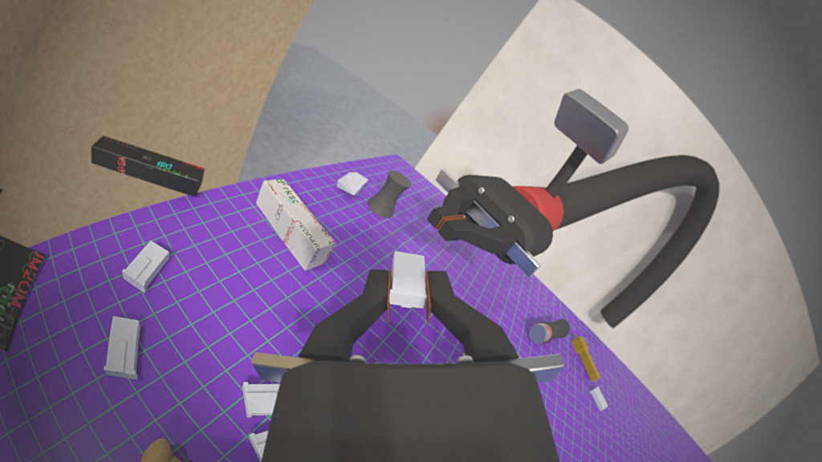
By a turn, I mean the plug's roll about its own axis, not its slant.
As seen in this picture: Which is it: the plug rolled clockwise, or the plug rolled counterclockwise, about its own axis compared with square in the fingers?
clockwise
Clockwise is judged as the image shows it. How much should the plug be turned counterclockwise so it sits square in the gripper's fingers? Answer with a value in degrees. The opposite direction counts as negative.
10
